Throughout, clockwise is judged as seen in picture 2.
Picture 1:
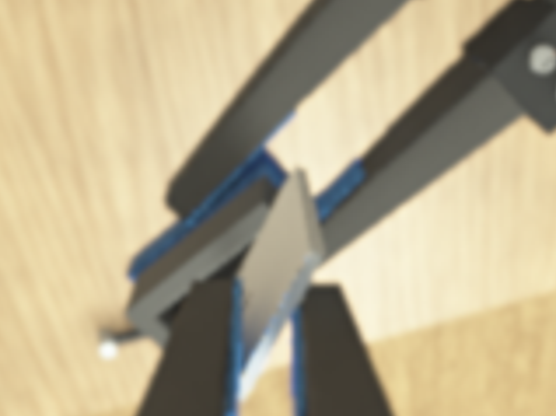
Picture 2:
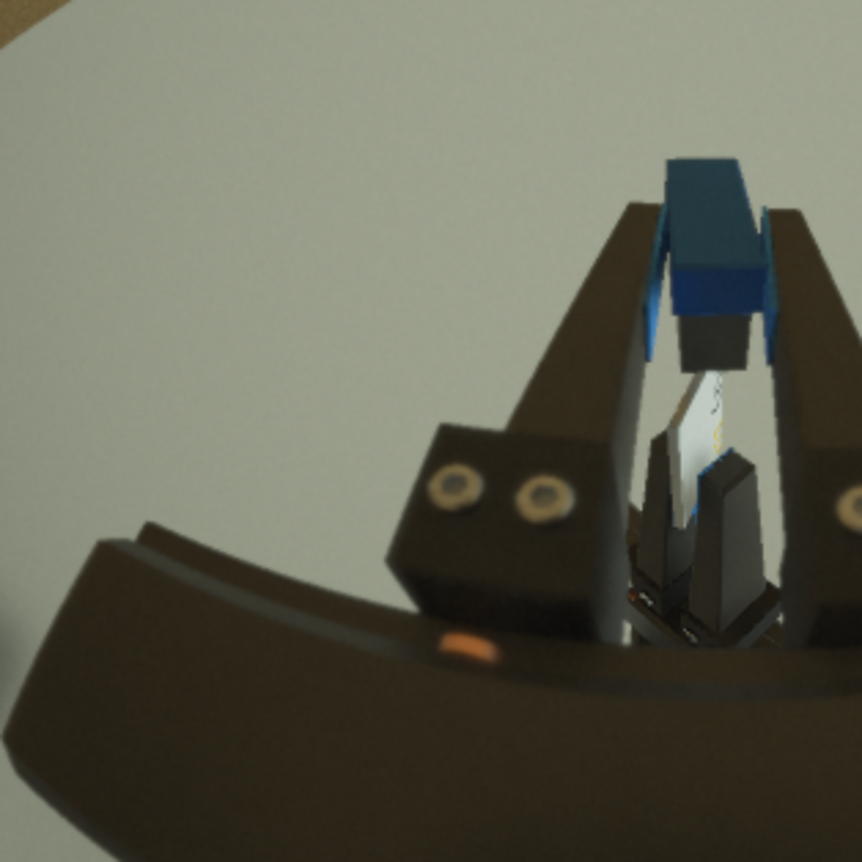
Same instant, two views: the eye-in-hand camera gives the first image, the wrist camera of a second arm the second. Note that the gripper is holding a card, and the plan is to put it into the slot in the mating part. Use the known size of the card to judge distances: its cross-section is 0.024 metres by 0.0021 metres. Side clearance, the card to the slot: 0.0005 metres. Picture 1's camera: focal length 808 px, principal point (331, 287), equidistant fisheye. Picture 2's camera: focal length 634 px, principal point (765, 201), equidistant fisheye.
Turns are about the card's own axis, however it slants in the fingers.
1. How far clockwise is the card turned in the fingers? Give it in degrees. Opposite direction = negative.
-24
